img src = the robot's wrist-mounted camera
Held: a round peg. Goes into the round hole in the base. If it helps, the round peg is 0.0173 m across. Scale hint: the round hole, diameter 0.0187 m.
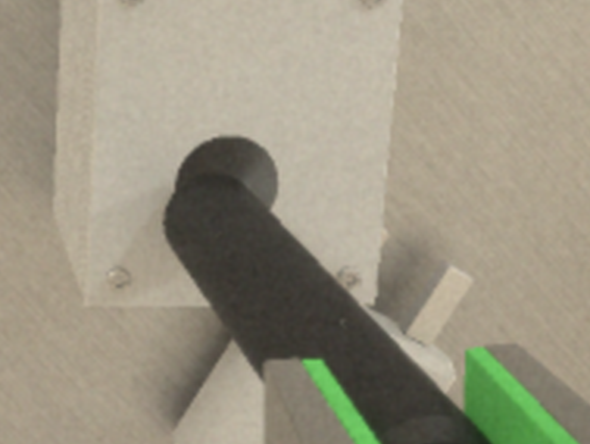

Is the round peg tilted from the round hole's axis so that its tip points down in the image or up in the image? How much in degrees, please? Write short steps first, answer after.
Tip at (207, 216)
50 mm back along its center line: (307, 338)
If it were straight, that would be at (295, 347)
The difference has a component of 8.3 px up in the image
At about 6.66 px/mm, that's 8.3 / 6.66 = 1.2 mm
Its rear end leans asin(1.2 / 50) = 1° that way, so its tip points down in the image
Answer: 1 deg down

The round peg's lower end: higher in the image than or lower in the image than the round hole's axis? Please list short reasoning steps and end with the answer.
Tip at (207, 216), round hole at (226, 186)
Gap along the axis ≈ 0.4 mm
Pushed straight in, it lands at (207, 215)
Its miss has a component of 28.8 px down in the image
Scale that way ≈ 5.35 px/mm
Offset = 28.8 / 5.35 = 5.4 mm
Answer: lower

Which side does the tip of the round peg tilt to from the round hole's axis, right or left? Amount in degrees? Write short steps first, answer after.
Tip at (207, 216)
50 mm back along its center line: (307, 338)
If it were straight, that would be at (295, 347)
The difference has a component of 11.4 px right
At about 7.03 px/mm, that's 11.4 / 7.03 = 1.6 mm
Its rear end leans asin(1.6 / 50) = 2° that way, so its tip points left
Answer: 2 deg left

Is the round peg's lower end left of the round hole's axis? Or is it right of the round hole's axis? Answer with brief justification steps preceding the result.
Tip at (207, 216), round hole at (226, 186)
Gap along the axis ≈ 0.4 mm
Pushed straight in, it lands at (207, 215)
Its miss has a component of 18.3 px left
Scale that way ≈ 5.55 px/mm
Offset = 18.3 / 5.55 = 3.3 mm
Answer: left

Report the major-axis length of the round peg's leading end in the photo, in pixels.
75

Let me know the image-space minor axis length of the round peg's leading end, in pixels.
69

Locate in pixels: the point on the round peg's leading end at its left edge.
(171, 217)

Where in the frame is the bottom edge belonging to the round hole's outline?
(224, 235)

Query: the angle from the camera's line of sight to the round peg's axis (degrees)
25

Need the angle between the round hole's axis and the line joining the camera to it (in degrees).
25

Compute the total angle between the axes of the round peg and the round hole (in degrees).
2
